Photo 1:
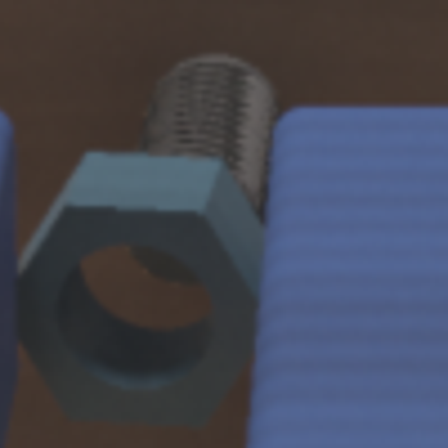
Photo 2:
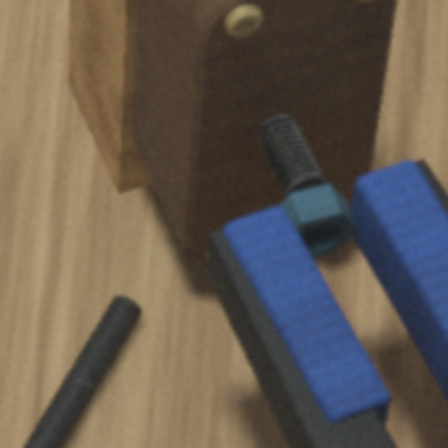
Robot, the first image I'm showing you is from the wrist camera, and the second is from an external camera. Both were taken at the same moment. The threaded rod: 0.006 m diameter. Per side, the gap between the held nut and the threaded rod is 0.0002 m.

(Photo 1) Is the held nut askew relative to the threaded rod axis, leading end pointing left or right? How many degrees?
3° right

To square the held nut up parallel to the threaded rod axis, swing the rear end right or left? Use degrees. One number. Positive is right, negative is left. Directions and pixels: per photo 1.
3

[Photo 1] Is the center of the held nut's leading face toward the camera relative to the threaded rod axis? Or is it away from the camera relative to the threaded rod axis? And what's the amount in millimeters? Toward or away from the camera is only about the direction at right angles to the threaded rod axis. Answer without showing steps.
0.5 mm away

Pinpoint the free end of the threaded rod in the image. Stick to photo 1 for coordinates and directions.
(189, 225)

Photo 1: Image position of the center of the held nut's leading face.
(156, 259)

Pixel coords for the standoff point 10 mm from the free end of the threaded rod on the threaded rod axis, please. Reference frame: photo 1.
(161, 339)

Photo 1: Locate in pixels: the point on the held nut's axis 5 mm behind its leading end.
(135, 315)

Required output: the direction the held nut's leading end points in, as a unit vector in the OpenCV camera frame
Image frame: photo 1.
[0.07, -0.30, 0.95]

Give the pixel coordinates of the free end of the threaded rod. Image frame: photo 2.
(306, 189)

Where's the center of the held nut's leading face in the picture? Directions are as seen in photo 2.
(306, 208)

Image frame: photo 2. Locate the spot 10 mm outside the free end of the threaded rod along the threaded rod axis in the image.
(335, 248)

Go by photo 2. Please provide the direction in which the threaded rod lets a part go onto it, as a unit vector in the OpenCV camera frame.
[-0.35, -0.78, 0.52]

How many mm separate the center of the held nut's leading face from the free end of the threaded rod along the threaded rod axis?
2.6 mm

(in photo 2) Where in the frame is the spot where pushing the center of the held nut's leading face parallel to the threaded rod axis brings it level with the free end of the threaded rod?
(298, 193)

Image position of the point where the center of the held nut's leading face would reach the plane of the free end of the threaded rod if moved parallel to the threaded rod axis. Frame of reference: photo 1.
(164, 230)

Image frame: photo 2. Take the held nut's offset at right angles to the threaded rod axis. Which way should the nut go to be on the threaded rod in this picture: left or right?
right
